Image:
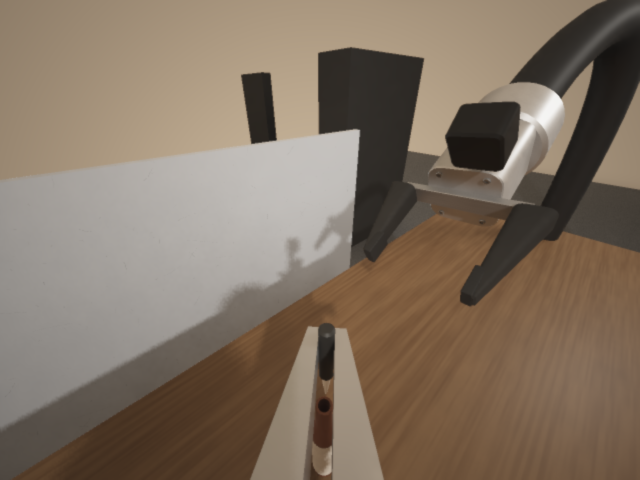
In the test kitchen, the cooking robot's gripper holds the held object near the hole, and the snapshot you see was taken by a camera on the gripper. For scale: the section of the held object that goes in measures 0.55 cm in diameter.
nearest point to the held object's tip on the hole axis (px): (324, 387)
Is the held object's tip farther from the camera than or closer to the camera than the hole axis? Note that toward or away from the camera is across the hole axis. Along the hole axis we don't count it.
closer
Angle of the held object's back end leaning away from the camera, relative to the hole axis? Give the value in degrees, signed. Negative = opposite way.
0
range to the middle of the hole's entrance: 17.3 cm
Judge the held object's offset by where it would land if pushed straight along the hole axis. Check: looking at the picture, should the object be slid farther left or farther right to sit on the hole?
Farther left
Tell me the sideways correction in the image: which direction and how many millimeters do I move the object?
Left, 1.0 mm
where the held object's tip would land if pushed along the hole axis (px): (325, 410)
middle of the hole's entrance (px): (324, 405)
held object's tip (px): (325, 393)
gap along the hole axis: 20.0 mm
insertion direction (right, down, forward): [0.01, 0.85, 0.53]
